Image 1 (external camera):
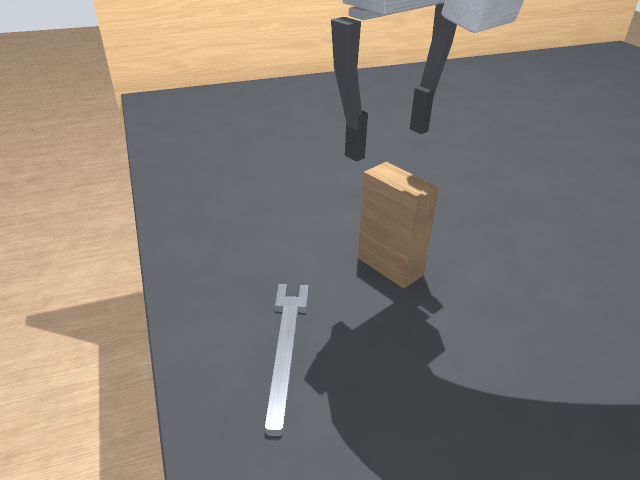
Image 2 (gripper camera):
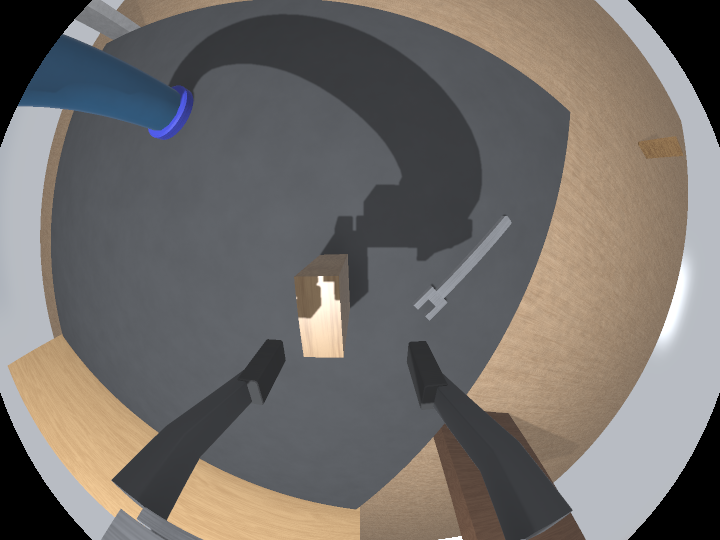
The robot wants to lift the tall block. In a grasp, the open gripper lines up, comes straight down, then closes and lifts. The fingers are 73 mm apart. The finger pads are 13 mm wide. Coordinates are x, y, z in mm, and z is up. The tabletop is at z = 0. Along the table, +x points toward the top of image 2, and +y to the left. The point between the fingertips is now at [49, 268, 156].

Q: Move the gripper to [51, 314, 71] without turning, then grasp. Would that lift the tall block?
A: No.
